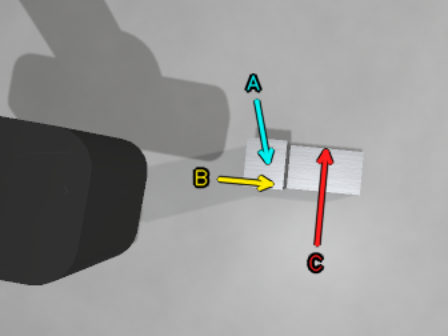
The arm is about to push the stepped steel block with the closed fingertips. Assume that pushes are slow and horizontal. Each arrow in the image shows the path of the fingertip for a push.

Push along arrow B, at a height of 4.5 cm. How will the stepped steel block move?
It slides, and turns counterclockwise by about 15° (seen from above).
